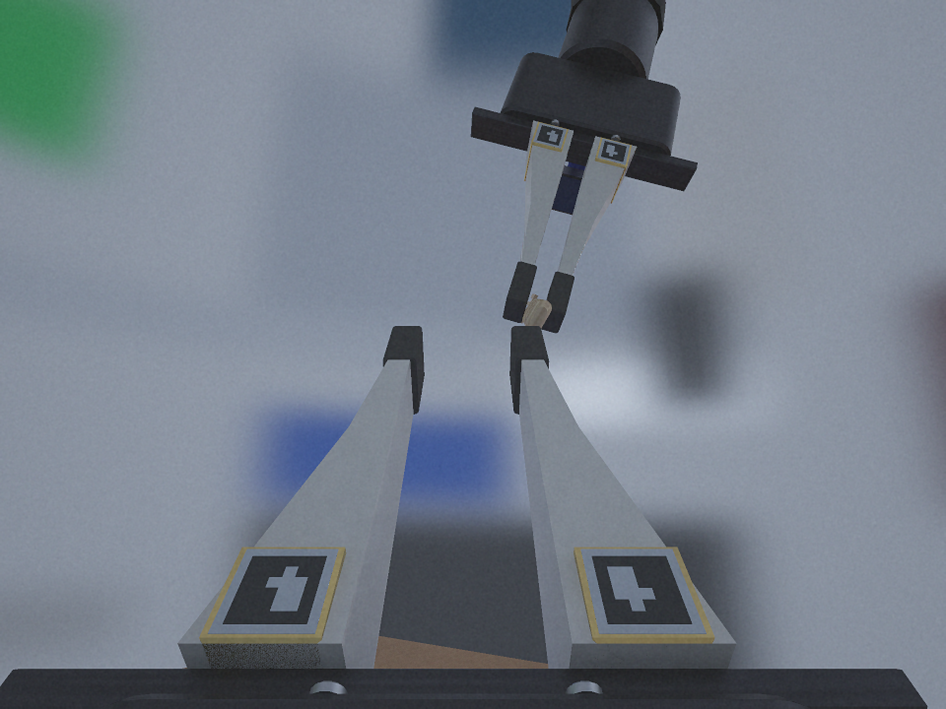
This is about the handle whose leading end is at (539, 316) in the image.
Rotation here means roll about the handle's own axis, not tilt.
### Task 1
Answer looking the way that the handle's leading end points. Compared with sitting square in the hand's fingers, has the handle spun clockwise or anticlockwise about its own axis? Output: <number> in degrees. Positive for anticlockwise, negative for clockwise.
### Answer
14

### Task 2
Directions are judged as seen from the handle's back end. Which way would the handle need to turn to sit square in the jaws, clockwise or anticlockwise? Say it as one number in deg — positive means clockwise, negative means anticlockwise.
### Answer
14

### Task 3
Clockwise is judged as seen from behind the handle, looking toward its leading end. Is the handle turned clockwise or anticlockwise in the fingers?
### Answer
anticlockwise
